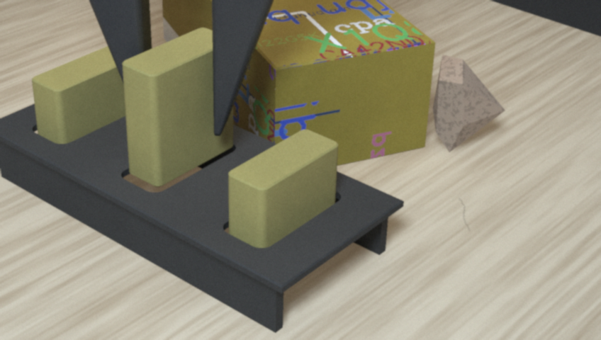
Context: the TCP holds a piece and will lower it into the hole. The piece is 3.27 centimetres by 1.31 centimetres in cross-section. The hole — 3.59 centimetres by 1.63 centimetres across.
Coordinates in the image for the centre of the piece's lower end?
[182, 159]
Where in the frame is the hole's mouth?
[179, 160]
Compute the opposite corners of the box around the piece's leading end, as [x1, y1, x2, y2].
[128, 132, 234, 188]
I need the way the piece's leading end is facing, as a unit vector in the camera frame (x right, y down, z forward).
[-0.03, 0.85, 0.52]
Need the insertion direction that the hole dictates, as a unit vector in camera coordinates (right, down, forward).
[-0.03, 0.85, 0.52]
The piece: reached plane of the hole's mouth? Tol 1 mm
yes
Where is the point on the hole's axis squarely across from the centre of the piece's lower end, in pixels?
[179, 160]
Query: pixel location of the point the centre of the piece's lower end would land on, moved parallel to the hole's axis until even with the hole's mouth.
[182, 159]
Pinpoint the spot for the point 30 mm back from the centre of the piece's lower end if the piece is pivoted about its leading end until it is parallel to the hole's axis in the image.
[179, 68]
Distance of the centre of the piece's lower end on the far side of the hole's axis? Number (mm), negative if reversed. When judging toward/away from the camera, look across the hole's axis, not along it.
0.7
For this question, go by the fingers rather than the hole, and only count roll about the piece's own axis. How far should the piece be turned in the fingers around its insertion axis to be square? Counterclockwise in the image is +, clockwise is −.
30°
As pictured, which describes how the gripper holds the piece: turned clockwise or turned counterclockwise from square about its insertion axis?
It's held turned clockwise from square.
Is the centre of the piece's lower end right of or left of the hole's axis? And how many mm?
right, 0.8 mm
